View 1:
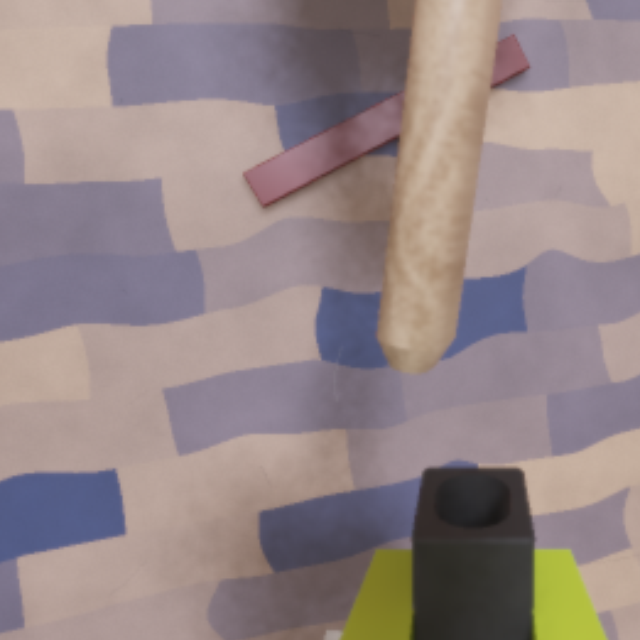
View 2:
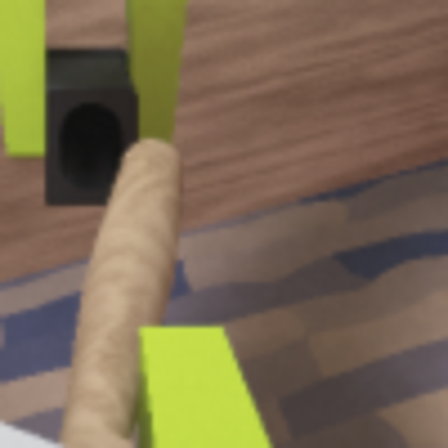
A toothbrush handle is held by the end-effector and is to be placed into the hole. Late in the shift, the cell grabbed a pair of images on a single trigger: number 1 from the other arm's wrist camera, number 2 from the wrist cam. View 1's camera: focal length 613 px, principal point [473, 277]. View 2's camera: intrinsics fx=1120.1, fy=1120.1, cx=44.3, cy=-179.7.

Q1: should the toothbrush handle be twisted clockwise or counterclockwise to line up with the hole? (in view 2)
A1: counterclockwise

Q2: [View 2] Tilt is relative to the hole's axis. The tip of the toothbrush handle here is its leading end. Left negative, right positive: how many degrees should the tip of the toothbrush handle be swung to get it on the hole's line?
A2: -8.0°

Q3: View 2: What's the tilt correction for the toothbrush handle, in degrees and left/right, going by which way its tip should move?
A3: 8.0° left

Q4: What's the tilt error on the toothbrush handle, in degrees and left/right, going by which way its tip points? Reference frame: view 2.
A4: 8.0° right

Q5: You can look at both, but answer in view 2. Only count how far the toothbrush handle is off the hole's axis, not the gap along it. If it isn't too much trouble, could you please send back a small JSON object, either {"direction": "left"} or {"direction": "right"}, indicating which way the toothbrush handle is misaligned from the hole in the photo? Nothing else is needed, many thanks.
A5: {"direction": "right"}

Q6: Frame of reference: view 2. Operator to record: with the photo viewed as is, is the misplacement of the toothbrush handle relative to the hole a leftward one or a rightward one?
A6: Rightward
